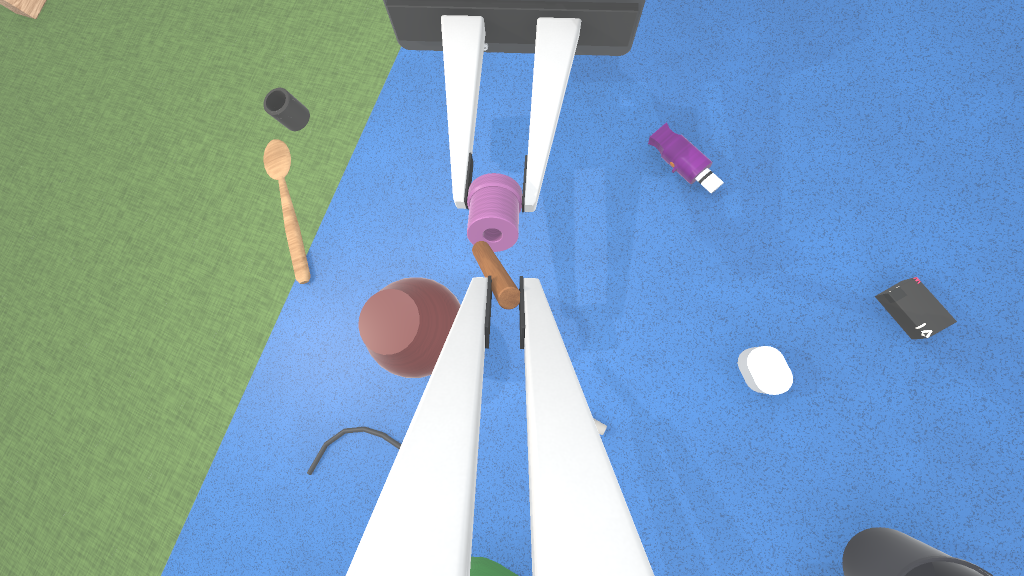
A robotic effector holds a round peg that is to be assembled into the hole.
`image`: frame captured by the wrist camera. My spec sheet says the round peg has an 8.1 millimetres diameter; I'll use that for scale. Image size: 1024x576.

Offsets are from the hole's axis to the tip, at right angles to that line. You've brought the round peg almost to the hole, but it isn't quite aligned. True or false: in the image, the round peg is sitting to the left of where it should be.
True
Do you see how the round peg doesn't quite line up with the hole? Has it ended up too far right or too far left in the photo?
It's ended up too far left.
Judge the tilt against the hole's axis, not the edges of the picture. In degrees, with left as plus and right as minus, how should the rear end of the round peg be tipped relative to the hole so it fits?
+11.7°
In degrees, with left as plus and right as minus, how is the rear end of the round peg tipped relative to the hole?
-11.7°
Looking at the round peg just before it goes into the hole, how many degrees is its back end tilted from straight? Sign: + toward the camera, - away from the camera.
+33.1°
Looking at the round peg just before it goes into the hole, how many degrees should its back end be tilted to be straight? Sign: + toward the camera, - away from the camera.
-33.1°
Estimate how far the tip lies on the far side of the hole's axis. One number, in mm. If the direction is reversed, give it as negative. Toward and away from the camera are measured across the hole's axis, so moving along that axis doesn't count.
0.8
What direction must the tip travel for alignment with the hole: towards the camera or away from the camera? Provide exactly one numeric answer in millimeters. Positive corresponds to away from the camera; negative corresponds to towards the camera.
-0.8
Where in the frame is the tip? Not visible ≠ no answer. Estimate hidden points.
[481, 249]
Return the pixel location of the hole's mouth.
[492, 235]
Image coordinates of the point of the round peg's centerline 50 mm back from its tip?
[506, 292]
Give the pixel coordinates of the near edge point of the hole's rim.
[493, 228]
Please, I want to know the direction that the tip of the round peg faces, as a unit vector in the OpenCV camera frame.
[-0.23, -0.37, 0.90]
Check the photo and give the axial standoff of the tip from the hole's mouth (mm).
8.1 mm
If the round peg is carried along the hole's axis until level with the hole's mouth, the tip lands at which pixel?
[482, 235]
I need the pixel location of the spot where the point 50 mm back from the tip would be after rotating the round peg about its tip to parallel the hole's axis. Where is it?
[472, 350]
